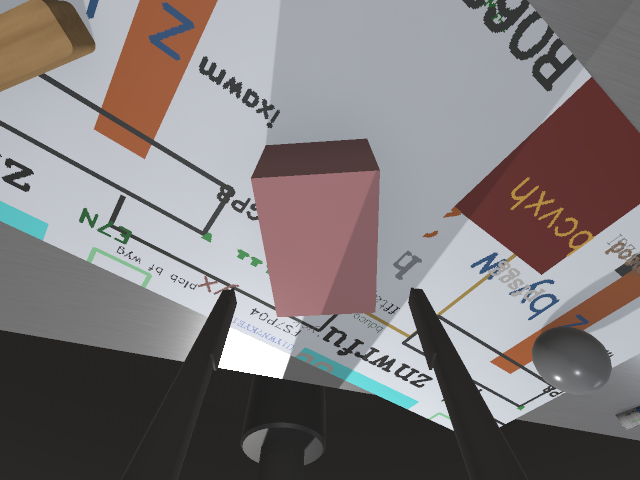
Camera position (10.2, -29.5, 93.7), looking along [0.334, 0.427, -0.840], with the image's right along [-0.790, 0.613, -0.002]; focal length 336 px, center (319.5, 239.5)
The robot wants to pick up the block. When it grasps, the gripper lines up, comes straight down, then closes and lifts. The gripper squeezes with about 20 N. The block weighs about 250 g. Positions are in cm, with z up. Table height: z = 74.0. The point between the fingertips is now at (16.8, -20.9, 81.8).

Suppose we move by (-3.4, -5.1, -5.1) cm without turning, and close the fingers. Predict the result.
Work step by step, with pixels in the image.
Open fingertips: (232, 134) and (396, 133)
Their height above the table: 2.7 cm
Way in: clear.
Between the pads: nothing. They close 0.6 cm to the side of it.
Answer: The fingers miss it, and close on air.
